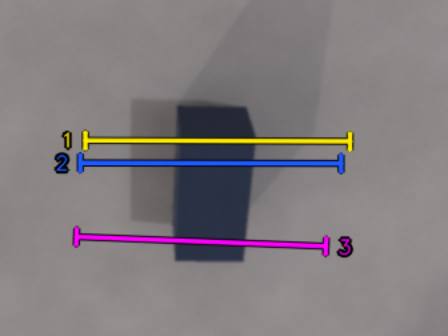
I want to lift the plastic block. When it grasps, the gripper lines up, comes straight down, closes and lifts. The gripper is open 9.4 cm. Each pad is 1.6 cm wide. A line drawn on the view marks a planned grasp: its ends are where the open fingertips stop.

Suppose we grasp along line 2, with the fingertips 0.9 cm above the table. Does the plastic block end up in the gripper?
Yes.
